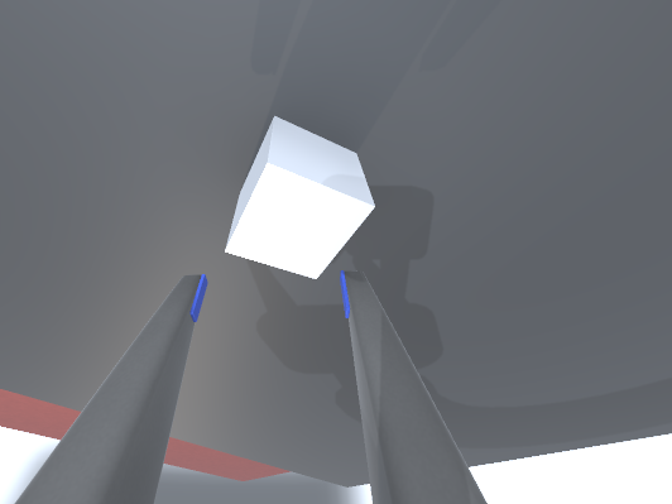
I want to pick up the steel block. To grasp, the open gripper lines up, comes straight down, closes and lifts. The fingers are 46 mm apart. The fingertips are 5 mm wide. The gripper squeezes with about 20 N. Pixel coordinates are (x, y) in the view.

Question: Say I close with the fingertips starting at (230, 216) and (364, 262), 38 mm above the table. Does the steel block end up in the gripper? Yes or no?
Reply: No
